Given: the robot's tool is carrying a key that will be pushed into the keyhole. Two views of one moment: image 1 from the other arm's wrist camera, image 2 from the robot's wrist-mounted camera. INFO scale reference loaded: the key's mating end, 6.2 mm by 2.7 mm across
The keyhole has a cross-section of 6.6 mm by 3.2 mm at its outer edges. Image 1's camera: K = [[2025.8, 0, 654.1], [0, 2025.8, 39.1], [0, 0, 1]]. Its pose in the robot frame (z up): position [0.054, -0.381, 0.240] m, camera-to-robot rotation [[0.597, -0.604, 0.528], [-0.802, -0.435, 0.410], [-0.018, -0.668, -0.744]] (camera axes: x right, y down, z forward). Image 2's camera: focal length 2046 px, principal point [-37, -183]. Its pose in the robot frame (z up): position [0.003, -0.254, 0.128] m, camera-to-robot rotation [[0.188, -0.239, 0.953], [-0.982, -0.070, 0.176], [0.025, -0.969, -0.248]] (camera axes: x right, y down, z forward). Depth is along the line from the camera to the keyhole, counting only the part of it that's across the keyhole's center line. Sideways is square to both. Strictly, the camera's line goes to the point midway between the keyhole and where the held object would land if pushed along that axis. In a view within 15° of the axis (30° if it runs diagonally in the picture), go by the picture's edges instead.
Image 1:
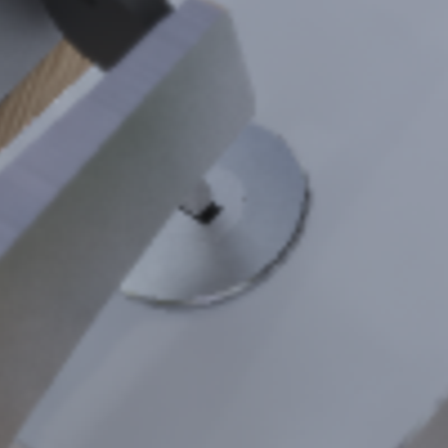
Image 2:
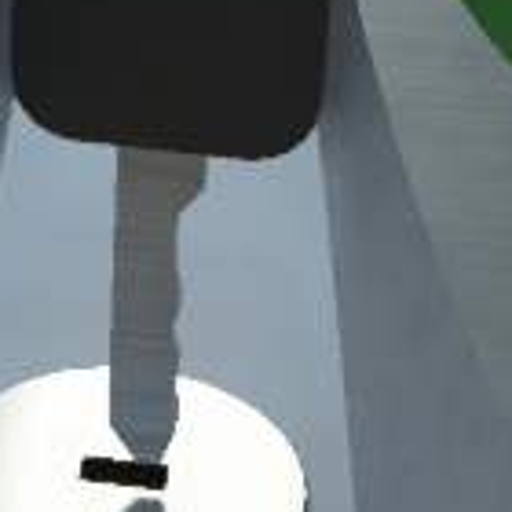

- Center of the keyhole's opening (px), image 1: [196, 205]
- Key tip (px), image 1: [199, 204]
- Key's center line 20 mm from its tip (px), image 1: [154, 109]
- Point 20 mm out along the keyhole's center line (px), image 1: [152, 111]
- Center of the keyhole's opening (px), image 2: [123, 473]
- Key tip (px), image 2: [150, 452]
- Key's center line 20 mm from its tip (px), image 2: [160, 215]
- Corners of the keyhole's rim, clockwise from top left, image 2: [82, 454], [170, 465], [166, 492], [77, 481]
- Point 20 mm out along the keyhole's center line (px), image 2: [133, 240]
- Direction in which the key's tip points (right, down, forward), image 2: [-0.01, 0.94, 0.34]
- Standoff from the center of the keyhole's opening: 2.6 mm
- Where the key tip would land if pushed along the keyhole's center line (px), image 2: [148, 481]
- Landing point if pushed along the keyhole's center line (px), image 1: [204, 216]
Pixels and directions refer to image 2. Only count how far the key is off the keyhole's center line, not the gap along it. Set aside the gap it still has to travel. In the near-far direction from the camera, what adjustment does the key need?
Move it farther from the camera.
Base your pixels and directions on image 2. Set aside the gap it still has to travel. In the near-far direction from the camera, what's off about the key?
It's too near the camera.
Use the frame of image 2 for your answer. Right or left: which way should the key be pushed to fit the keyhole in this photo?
It should be pushed to the left.
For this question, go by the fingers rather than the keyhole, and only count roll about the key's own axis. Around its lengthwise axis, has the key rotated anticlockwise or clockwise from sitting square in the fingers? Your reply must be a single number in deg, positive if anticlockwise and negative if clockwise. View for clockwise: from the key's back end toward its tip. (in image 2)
-6
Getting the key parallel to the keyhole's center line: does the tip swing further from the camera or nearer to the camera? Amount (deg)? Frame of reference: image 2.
0 deg
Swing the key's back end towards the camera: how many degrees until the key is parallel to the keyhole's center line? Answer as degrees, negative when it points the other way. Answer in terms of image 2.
0
